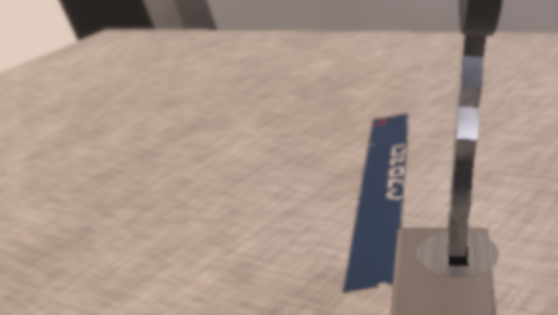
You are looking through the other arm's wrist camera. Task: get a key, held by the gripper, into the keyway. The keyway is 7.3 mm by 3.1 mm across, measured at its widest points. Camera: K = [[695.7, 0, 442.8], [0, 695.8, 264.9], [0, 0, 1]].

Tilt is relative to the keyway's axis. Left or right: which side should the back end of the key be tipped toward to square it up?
Left
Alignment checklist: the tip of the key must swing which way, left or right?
right
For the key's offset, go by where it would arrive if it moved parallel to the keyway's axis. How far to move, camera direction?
3 mm away from the camera.
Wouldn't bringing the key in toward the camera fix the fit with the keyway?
No
